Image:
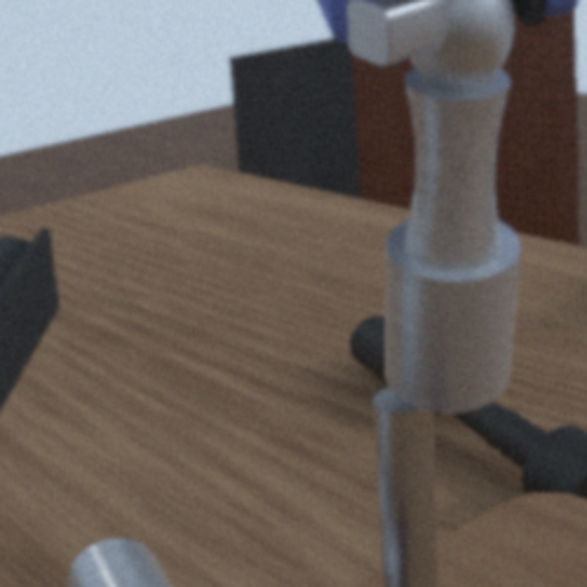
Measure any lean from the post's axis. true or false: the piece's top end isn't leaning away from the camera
true
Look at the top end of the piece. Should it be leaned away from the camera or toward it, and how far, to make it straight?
Away from the camera, 13 degrees
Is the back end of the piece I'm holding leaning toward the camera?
Yes.
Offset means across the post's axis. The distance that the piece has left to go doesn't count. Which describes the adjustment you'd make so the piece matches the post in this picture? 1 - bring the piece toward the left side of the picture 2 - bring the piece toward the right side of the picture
1
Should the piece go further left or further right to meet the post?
left
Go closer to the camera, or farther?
Closer.
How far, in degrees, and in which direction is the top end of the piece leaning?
3° to the right
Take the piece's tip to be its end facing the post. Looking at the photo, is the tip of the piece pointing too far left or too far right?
It's pointing too far left.
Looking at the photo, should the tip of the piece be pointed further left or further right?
It should be pointed further right.
